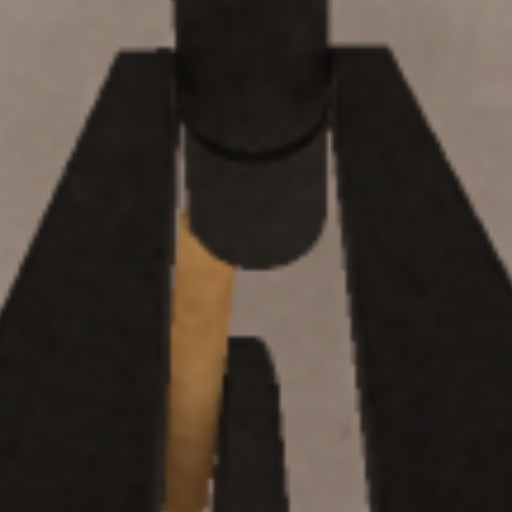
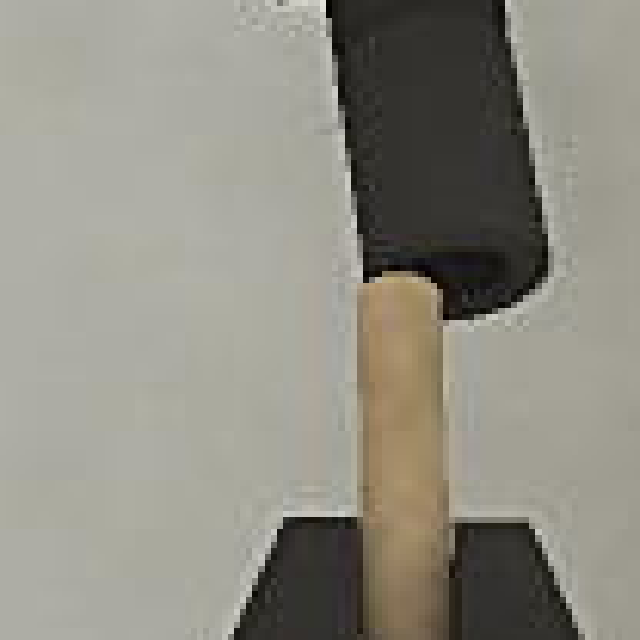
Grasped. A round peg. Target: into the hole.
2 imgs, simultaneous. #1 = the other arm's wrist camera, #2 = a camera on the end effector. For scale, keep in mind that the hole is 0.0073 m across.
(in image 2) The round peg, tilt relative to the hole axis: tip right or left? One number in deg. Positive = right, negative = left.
5
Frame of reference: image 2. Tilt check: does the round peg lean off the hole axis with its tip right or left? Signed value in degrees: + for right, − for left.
5
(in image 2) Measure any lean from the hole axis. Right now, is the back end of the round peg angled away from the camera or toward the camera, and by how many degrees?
Toward the camera, 12 degrees
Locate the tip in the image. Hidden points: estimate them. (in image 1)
[211, 218]
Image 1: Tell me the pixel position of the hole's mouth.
[257, 210]
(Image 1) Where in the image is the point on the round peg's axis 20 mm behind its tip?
[196, 362]
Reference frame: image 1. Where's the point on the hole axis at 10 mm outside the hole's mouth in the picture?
[259, 267]
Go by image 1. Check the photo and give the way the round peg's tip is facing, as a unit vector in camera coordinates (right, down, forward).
[0.04, -0.83, -0.56]
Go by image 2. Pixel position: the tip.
[398, 299]
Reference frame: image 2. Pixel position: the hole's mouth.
[459, 280]
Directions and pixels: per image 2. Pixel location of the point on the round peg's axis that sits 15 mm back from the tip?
[403, 480]
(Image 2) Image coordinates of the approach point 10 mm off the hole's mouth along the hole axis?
[480, 412]
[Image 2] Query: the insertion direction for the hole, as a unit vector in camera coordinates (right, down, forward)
[-0.08, -0.84, 0.53]
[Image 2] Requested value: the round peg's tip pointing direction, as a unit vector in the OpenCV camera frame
[0.05, -0.73, 0.68]
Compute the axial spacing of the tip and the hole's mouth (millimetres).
1.0
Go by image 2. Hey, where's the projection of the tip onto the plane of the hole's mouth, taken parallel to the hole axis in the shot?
[396, 286]
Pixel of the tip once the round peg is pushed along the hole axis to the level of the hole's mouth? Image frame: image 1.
[210, 212]
